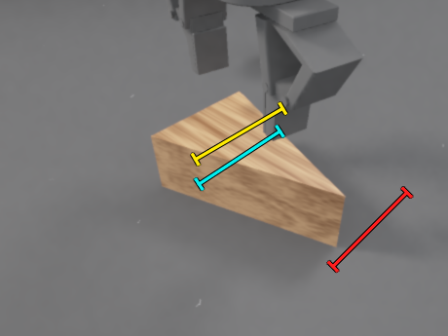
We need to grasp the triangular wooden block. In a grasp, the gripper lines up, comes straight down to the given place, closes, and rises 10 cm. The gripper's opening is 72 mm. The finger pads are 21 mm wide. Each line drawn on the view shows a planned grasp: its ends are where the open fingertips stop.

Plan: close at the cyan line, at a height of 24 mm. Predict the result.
It's held firmly, and lifts cleanly.
